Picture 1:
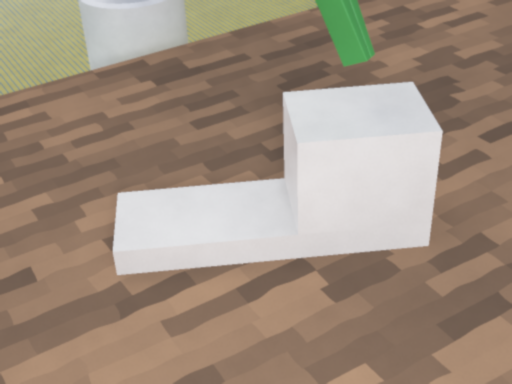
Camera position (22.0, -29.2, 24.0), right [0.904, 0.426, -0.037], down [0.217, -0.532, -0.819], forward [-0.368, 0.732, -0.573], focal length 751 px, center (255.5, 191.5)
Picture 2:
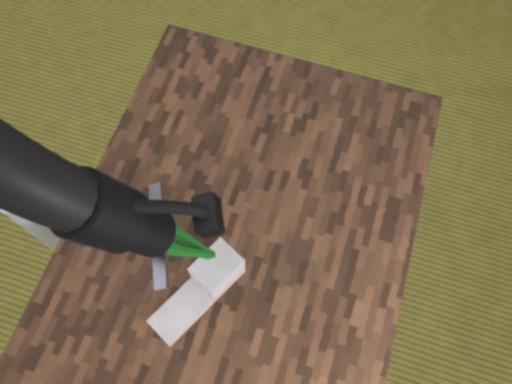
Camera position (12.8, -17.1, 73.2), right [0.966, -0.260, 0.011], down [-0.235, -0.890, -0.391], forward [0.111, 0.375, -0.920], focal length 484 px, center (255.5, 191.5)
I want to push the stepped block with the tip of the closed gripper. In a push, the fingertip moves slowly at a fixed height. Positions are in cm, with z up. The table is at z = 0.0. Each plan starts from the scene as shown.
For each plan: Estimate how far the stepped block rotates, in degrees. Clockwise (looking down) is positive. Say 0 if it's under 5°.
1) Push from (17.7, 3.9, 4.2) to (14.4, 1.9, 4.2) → 0
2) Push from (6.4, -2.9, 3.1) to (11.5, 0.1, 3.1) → 0
